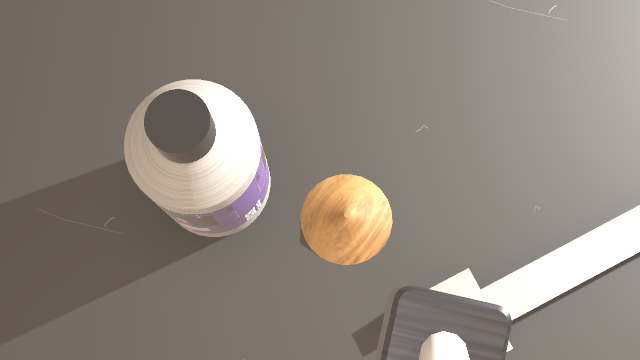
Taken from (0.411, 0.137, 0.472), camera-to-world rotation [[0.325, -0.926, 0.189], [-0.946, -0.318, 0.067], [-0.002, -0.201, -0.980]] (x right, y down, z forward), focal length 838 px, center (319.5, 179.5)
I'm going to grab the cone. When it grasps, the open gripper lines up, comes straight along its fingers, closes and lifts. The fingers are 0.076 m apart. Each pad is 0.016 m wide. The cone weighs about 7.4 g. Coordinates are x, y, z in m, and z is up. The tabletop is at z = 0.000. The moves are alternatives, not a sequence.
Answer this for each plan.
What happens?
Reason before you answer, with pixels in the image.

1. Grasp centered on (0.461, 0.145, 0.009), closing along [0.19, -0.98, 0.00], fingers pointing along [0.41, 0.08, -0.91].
Open fingertips: (268, 251) and (404, 270)
Their height above the table: 0.009 m
Way in: clear.
Between the pads: nothing. They close 0.006 m short of it.
Answer: The fingers miss it, and close on air.

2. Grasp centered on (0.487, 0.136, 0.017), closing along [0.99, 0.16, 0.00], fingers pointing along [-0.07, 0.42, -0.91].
Open fingertips: (357, 287) and (379, 152)
Their height above the table: 0.017 m
Way in: clear.
Between the pads: nothing. They close 0.005 m short of it.
Answer: The fingers miss it, and close on air.
